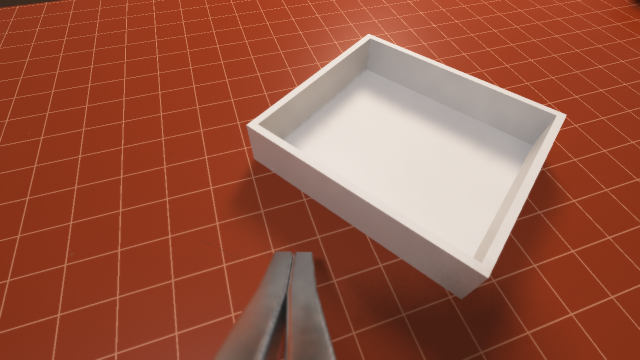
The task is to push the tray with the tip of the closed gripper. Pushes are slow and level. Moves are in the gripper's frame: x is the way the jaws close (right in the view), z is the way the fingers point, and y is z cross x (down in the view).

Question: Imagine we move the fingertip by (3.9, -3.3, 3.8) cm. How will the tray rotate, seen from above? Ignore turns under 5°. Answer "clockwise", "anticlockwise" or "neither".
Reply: neither

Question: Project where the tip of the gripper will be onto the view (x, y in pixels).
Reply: (376, 171)

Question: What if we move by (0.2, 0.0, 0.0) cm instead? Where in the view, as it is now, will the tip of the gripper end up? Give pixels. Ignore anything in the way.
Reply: (299, 266)

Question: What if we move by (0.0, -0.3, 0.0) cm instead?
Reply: (293, 260)

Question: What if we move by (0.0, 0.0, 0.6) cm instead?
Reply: (294, 260)
